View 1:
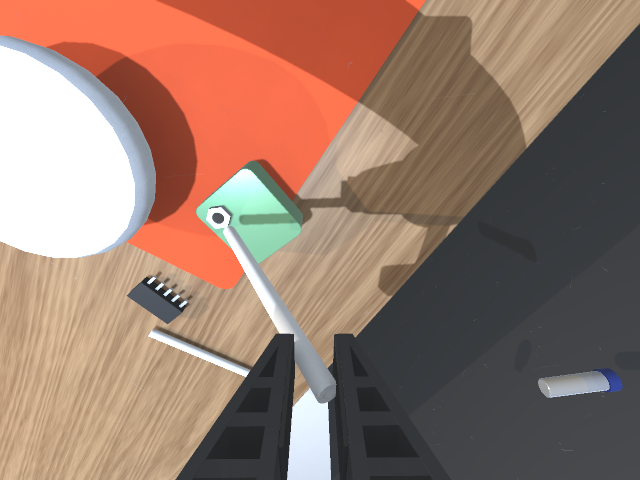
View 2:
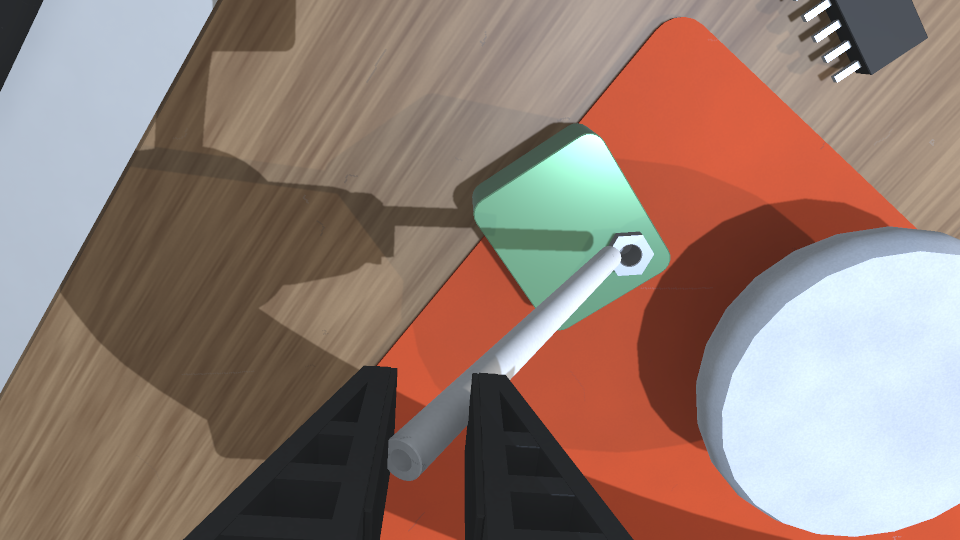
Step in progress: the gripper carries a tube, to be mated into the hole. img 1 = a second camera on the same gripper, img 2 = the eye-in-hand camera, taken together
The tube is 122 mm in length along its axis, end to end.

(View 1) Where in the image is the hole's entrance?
(218, 218)
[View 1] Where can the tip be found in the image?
(229, 231)
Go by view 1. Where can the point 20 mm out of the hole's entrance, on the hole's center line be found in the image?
(207, 231)
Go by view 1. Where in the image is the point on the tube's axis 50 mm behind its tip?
(253, 271)
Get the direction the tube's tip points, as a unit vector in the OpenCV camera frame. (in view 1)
[-0.48, -0.40, 0.78]
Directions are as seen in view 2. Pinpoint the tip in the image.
(609, 257)
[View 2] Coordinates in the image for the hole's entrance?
(630, 255)
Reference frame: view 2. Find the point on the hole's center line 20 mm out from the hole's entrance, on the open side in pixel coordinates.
(646, 276)
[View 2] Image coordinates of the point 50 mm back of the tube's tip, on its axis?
(557, 308)
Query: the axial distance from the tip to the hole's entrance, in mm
13 mm
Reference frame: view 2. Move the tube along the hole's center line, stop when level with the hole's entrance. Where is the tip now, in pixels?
(601, 244)
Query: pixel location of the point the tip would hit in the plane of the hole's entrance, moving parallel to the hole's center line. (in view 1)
(235, 222)
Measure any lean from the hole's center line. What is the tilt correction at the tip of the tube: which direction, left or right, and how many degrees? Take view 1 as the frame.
Right, 28°
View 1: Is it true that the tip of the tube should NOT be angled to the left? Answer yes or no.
yes
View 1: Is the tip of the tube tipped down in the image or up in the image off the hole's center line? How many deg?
0°
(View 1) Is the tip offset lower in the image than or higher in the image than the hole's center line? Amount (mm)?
Lower, 3 mm
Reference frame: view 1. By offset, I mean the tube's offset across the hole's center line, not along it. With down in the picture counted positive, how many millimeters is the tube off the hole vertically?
3 mm
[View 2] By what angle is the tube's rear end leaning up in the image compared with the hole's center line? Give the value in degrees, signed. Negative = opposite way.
2
